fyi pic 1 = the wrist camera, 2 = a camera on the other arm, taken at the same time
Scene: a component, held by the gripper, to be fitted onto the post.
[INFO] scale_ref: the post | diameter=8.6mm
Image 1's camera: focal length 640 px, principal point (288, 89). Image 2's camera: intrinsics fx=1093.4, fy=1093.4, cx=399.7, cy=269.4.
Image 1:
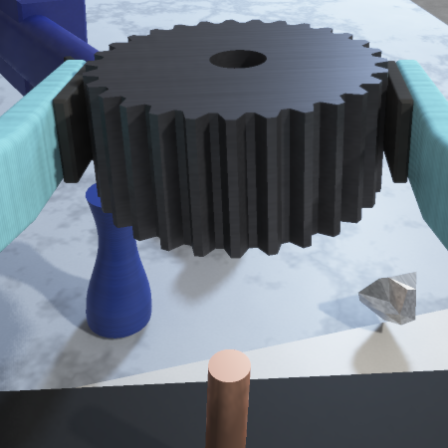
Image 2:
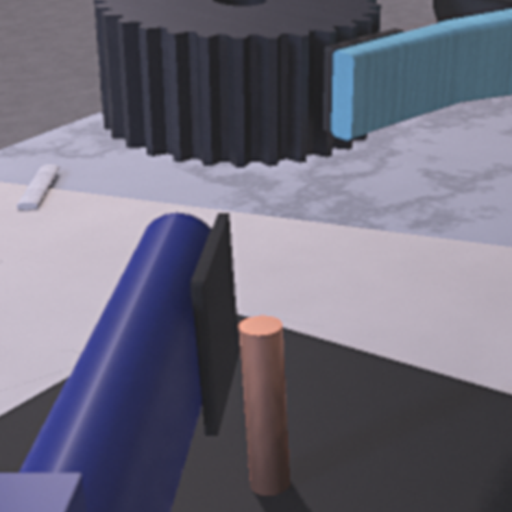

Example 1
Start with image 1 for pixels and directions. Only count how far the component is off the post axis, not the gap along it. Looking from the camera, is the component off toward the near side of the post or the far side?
Far side
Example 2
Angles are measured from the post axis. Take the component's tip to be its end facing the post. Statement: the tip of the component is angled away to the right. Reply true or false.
true
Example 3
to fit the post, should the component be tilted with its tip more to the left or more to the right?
left
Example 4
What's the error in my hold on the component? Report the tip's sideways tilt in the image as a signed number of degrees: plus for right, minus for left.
4°
